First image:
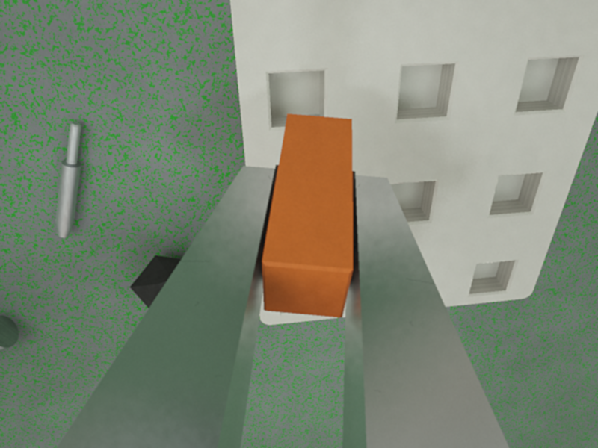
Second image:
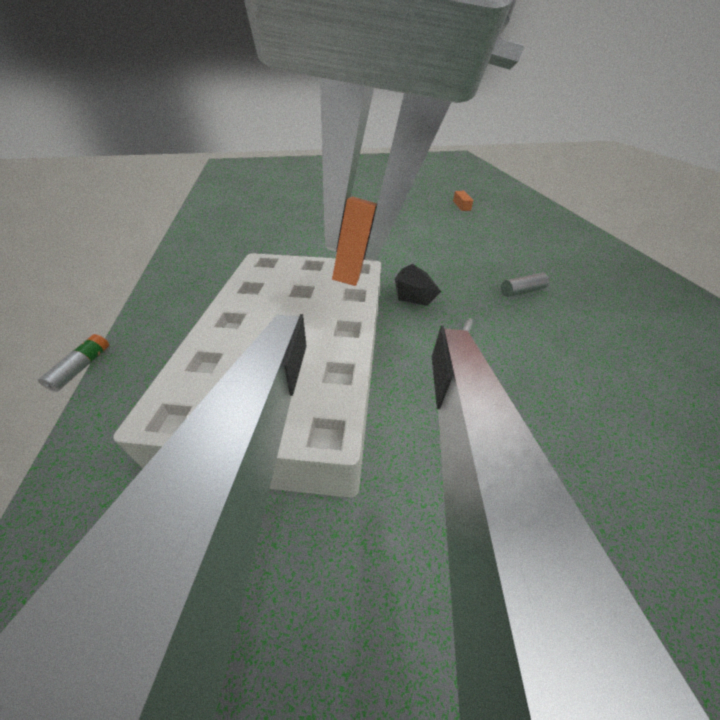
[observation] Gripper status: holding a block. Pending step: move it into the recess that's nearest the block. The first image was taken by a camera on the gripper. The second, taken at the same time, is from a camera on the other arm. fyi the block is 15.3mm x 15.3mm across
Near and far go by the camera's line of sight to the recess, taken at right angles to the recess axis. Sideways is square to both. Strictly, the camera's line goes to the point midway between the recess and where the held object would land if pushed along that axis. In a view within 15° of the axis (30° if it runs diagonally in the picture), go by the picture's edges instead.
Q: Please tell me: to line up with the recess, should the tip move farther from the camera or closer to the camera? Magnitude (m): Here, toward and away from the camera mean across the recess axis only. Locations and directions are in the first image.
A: farther, 0.0027 m
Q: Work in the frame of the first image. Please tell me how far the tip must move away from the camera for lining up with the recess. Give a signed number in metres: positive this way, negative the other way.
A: 0.0027
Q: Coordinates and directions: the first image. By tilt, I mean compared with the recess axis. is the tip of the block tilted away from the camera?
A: no
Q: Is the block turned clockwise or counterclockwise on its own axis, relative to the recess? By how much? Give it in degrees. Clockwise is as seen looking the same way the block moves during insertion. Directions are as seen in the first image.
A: clockwise, 3°
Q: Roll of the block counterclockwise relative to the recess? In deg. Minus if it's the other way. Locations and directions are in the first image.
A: -3
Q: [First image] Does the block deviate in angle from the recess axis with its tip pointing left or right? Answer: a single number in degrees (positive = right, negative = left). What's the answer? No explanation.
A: 15
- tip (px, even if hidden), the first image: (317, 141)
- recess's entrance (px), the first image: (297, 100)
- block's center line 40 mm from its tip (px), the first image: (306, 270)
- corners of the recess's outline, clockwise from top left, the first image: (268, 73), (325, 70), (324, 125), (271, 128)
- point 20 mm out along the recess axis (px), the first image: (305, 122)
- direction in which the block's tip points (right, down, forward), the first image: [0.08, -0.73, 0.68]
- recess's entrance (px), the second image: (347, 328)
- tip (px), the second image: (345, 279)
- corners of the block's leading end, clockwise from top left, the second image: (336, 273), (358, 279), (355, 286), (332, 280)
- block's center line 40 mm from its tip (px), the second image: (360, 211)
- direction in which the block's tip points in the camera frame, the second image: [-0.23, 0.82, 0.52]
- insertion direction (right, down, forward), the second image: [-0.01, 0.71, 0.71]
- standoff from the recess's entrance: 0.0409 m
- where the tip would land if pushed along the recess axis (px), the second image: (346, 330)
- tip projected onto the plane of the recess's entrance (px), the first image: (297, 91)
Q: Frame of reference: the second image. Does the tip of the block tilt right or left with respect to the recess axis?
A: left
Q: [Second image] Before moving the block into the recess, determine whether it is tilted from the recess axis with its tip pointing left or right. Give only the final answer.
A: left
